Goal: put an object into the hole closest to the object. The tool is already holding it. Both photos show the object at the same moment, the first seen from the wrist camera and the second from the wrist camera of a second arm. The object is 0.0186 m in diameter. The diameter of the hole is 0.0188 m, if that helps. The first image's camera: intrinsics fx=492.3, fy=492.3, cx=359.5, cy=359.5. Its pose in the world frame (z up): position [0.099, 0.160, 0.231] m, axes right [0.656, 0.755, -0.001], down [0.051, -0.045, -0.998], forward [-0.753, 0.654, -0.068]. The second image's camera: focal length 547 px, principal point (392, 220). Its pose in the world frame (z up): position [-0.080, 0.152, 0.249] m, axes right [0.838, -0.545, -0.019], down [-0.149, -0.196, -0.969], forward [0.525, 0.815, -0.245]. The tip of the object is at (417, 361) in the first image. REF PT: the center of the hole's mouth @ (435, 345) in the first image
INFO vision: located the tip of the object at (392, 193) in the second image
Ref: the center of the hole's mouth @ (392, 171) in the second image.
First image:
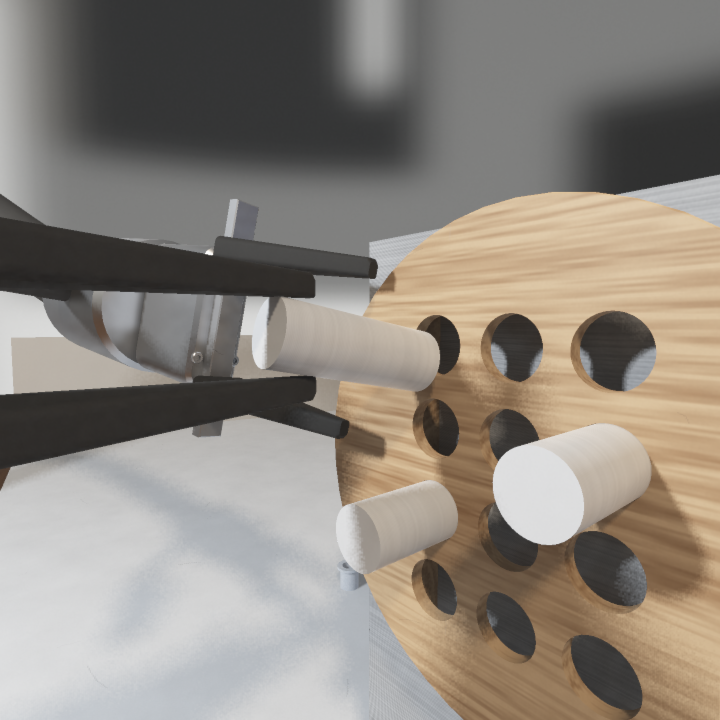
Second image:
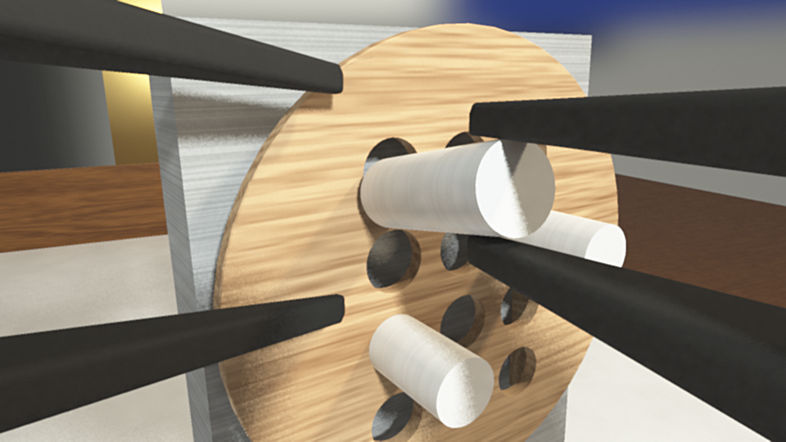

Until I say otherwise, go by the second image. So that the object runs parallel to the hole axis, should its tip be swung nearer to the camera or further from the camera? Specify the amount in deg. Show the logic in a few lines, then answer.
Tip at (392, 193)
50 mm back along its center line: (515, 187)
If it were straight, that would be at (534, 233)
The difference has a component of 26.0 px nearer to the camera
At about 3.64 px/mm, that's 26.0 / 3.64 = 7.1 mm
Its tail end leans asin(7.1 / 50) = 8° that way, so its tip points further from the camera
Final answer: 8° nearer

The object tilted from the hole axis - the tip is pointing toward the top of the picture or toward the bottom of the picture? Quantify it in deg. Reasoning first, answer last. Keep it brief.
Tip at (392, 193)
50 mm back along its center line: (515, 187)
If it were straight, that would be at (534, 233)
The difference has a component of 39.6 px toward the top of the picture
At about 5.33 px/mm, that's 39.6 / 5.33 = 7.4 mm
Its tail end leans asin(7.4 / 50) = 9° that way, so its tip points toward the bottom of the picture
Final answer: 9° down

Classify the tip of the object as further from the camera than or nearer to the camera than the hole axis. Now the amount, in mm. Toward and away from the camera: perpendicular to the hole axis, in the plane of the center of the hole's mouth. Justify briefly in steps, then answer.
The second image: tip at (392, 193), hole at (392, 171)
The first image: tip at (417, 361), hole at (435, 345)
Let g be the gap along the axis, d the offset away from the second image's camera, and s the offset downward in the second image
s ≈ 5.6 mm
In the second image it looks 1.1 mm out along the axis: 0.56 g + 0.83 d - 0.03 s = 1.1
In the first image it looks 5.6 mm out along the axis: 0.65 g - 0.71 d + 0.28 s = 5.6
Solving: g = 4.5 mm, d = -1.5 mm
Final answer: 1.5 mm nearer
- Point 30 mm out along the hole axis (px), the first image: (362, 348)
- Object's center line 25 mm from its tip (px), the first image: (351, 348)
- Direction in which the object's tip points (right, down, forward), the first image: [0.80, 0.15, 0.59]
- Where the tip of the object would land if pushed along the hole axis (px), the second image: (383, 190)
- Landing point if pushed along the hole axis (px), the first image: (427, 360)

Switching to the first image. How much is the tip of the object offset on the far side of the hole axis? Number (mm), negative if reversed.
3.6

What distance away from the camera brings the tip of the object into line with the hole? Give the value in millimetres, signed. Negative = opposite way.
-3.6

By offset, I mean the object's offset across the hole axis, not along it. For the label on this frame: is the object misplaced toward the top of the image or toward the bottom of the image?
Bottom

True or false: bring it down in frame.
False
